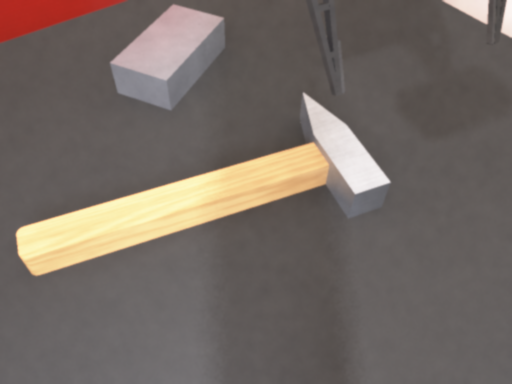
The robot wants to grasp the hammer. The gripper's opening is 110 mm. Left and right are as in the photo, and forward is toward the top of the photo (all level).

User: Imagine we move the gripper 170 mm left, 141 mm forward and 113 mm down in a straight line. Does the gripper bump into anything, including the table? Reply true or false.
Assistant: true
